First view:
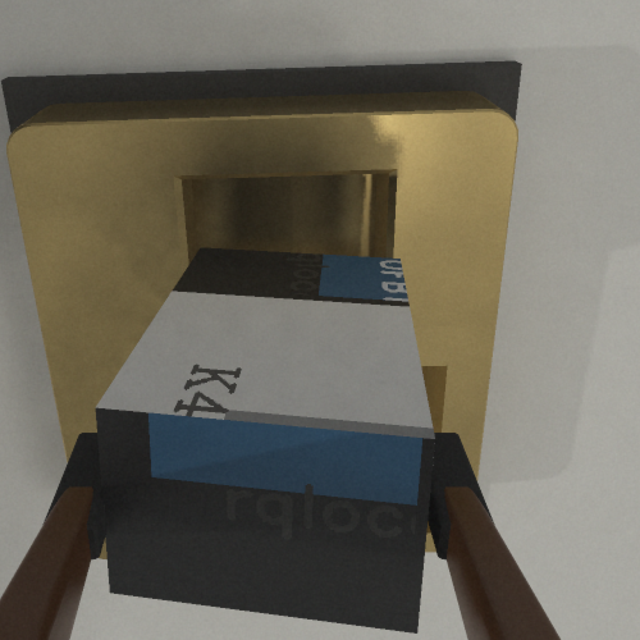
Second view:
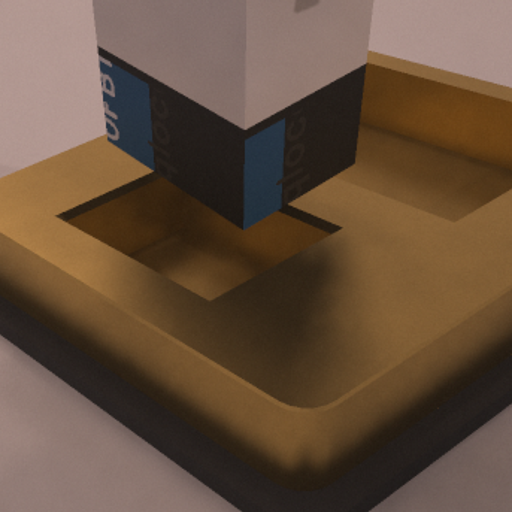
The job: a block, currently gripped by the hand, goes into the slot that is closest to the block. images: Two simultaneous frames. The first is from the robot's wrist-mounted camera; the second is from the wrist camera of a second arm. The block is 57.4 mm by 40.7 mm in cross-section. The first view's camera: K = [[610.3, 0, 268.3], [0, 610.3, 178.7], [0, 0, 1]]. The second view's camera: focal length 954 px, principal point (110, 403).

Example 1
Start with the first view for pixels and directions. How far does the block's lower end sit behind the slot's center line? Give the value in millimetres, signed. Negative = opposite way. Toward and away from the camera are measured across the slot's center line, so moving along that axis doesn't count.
16
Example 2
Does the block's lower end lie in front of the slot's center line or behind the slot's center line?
Behind
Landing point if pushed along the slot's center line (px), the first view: (295, 291)
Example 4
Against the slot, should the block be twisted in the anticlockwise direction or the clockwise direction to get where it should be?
anticlockwise
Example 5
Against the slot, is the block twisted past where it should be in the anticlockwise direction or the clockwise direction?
clockwise
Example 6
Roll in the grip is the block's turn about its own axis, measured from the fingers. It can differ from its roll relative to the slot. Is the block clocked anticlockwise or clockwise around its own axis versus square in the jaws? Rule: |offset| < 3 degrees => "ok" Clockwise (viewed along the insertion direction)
ok
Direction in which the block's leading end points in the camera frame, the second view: [0.09, 0.66, 0.75]
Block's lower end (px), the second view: (227, 151)
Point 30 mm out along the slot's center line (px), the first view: (290, 300)
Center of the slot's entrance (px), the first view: (286, 247)
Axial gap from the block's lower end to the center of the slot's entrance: 15 mm
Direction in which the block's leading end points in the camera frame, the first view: [0.13, -0.26, 0.96]
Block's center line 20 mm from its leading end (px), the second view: (226, 87)
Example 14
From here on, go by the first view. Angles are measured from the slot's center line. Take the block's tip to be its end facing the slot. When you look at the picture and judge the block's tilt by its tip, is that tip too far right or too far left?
The tip is too far right.
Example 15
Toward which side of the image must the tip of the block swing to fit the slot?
Left
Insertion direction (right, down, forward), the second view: [0.09, 0.77, 0.63]
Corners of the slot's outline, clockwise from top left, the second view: (64, 215), (180, 163), (332, 228), (210, 294)
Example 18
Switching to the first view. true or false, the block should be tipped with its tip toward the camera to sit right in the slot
true
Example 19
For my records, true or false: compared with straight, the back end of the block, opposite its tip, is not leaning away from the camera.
True
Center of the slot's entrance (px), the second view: (193, 221)
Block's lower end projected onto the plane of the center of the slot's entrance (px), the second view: (227, 199)
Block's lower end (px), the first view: (297, 317)
